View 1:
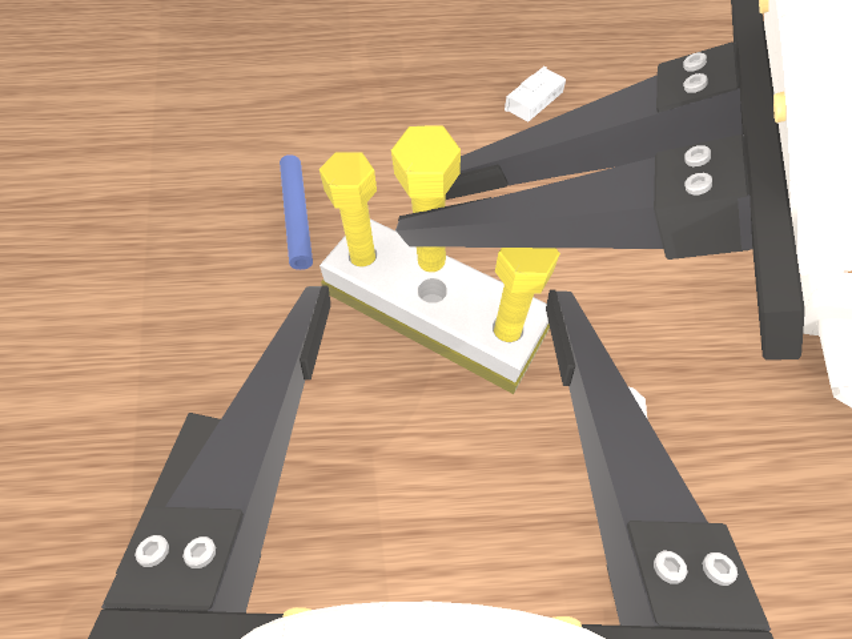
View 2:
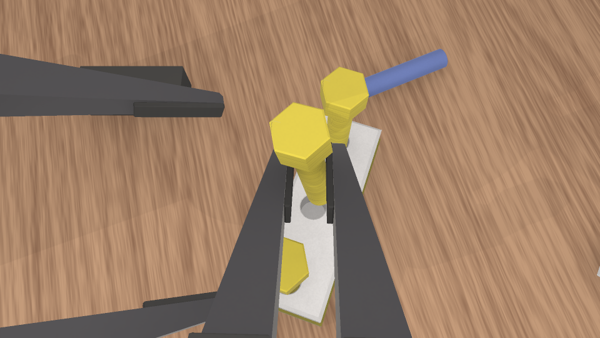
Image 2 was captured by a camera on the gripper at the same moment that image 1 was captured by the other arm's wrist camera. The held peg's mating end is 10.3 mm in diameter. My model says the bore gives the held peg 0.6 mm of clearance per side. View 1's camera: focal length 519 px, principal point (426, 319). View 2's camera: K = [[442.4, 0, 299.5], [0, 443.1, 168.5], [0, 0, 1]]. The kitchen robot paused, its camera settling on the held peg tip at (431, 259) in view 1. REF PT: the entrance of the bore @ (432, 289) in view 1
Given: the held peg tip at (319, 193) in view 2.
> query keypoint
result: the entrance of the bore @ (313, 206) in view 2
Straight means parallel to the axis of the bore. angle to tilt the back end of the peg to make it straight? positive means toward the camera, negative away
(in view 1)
-7°
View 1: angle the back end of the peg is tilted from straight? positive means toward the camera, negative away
+7°
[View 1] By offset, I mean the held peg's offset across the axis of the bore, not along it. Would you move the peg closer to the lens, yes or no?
Yes
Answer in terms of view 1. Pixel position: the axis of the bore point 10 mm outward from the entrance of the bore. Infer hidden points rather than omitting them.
(432, 275)
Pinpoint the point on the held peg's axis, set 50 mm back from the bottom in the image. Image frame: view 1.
(426, 172)
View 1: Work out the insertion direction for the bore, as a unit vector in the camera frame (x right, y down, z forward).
[0.01, 0.49, 0.87]
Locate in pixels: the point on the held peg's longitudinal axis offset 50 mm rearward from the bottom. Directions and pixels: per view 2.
(303, 143)
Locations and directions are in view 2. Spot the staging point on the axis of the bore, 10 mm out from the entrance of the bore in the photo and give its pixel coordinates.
(313, 199)
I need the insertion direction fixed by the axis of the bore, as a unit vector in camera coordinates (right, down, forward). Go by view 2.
[0.01, 0.35, 0.94]
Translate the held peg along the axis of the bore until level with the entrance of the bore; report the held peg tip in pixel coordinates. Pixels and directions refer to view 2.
(318, 204)
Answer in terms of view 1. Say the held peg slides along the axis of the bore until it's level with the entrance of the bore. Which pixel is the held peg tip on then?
(431, 284)
